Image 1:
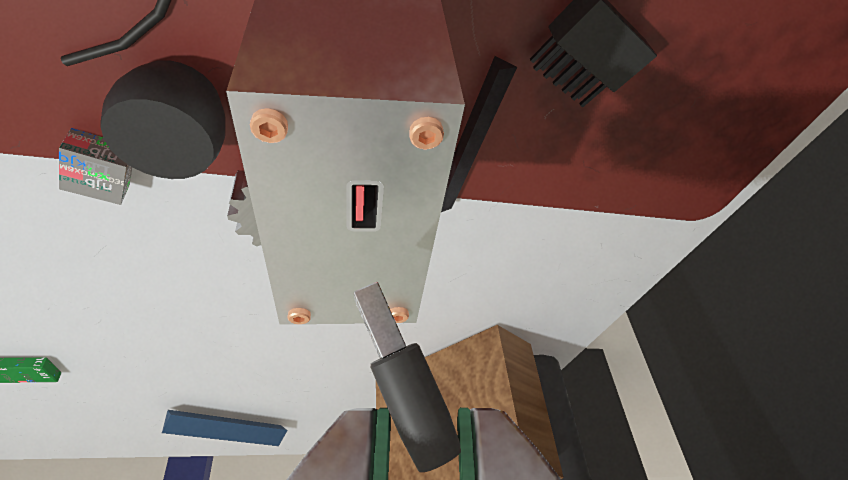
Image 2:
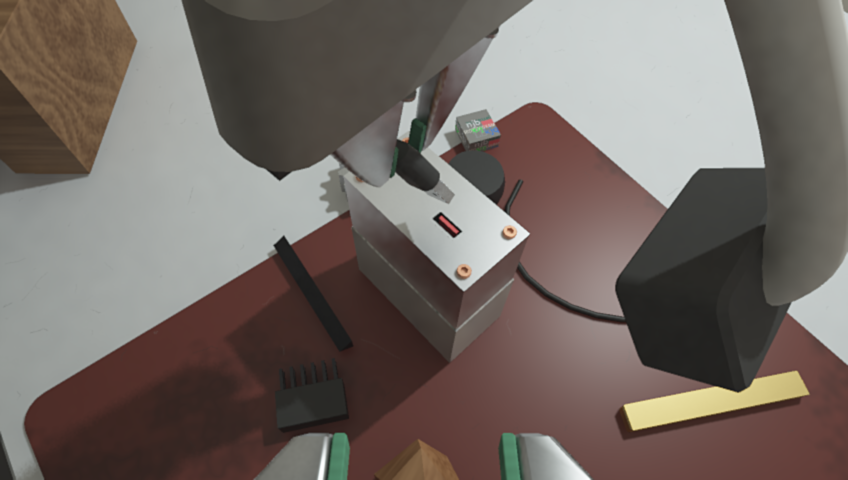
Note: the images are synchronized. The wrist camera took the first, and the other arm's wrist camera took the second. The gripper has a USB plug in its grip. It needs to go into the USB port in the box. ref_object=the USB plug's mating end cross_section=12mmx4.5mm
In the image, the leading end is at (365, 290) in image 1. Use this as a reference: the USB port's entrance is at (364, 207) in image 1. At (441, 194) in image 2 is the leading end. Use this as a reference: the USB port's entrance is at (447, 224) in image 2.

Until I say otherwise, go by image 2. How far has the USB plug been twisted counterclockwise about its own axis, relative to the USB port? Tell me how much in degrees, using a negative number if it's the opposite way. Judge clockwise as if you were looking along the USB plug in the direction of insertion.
7
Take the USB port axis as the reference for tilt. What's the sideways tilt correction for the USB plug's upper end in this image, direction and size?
Right, 34°
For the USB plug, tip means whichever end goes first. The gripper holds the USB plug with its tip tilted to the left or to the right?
The tip is tilted to the right.
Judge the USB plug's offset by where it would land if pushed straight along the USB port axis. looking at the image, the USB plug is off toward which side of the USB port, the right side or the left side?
the left side
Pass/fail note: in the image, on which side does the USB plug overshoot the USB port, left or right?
Left
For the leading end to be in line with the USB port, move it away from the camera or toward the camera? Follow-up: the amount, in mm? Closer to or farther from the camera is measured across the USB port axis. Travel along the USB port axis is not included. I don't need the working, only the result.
toward, 2.6 mm
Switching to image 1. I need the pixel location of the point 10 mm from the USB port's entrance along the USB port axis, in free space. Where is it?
(364, 248)
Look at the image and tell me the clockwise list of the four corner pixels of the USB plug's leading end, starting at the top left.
(352, 291), (377, 280), (376, 290), (354, 299)
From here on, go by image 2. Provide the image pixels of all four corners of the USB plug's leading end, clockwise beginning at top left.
(434, 185), (455, 194), (449, 204), (427, 195)
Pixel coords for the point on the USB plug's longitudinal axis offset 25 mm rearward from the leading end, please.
(402, 158)
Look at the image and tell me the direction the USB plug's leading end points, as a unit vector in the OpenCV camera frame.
[0.54, 0.42, 0.73]
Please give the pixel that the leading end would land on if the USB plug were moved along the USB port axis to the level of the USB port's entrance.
(439, 218)
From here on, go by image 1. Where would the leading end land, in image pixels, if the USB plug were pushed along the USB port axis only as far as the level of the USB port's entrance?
(364, 221)
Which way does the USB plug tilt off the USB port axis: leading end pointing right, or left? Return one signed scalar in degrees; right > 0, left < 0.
-23
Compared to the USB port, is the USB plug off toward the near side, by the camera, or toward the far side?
Toward the far side, 4.2 mm.
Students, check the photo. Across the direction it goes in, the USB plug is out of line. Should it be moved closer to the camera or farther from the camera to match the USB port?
Closer
